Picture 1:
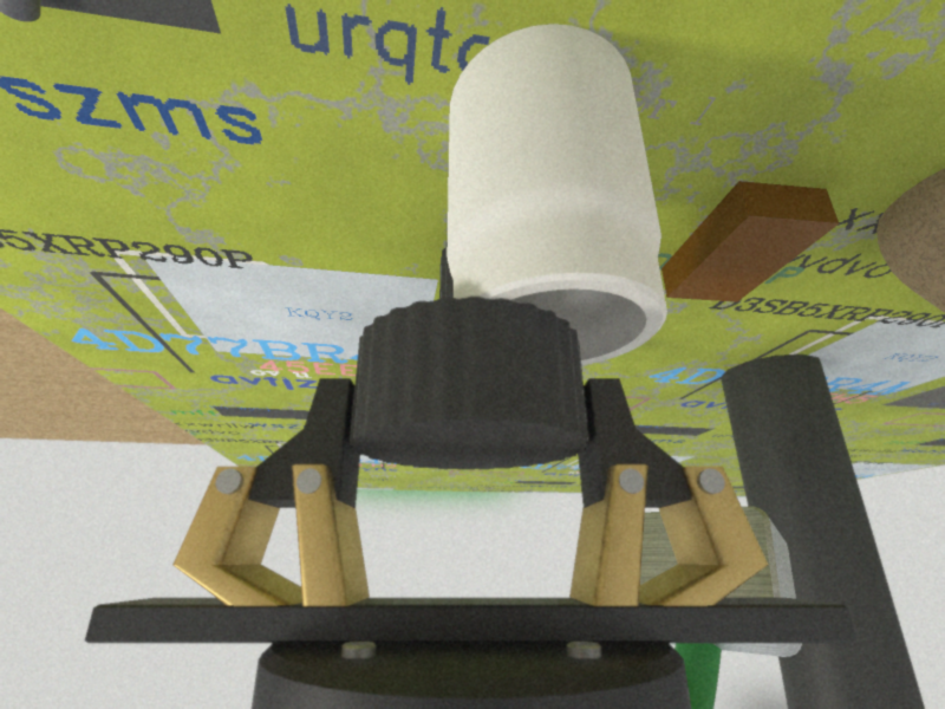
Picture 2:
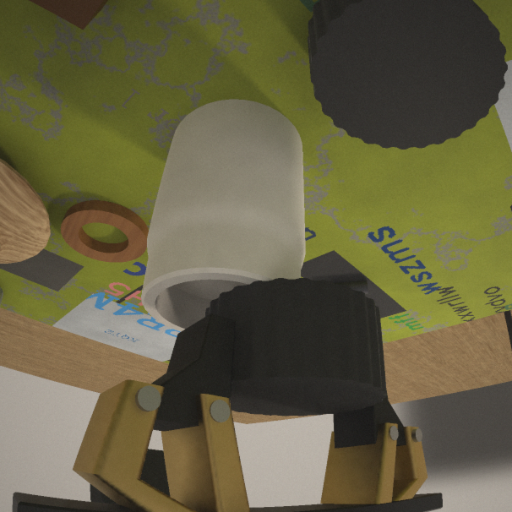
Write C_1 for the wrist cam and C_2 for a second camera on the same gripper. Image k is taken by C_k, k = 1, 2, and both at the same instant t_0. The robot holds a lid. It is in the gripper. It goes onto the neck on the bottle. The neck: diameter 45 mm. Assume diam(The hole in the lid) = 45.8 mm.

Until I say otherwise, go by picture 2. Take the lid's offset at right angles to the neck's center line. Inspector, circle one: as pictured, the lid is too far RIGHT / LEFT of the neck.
Right
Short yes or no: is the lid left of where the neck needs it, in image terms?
No
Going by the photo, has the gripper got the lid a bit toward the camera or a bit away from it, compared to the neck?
A bit away from the camera, 4.1 mm.
